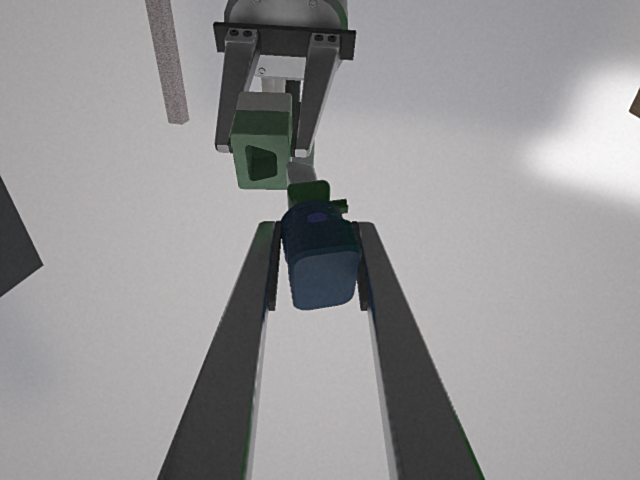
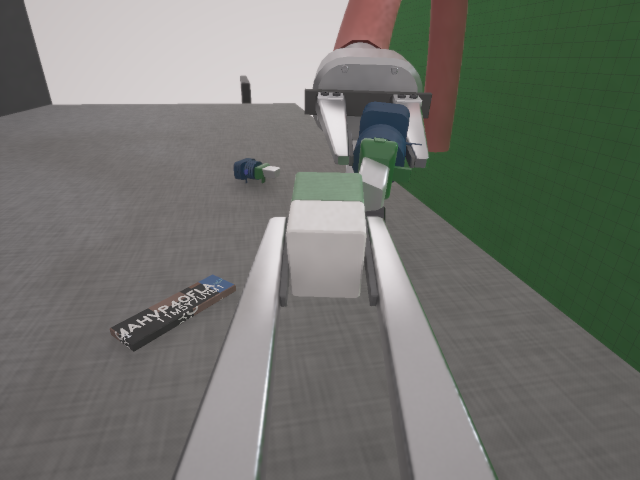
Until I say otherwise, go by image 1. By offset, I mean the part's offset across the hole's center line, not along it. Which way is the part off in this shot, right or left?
It's off to the right.

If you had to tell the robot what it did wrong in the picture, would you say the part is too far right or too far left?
I'd say it's too far right.

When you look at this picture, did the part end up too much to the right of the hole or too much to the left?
right

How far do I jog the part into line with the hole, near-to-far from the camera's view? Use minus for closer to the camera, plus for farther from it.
+3.3 mm

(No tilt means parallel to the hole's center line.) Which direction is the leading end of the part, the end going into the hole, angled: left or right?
left
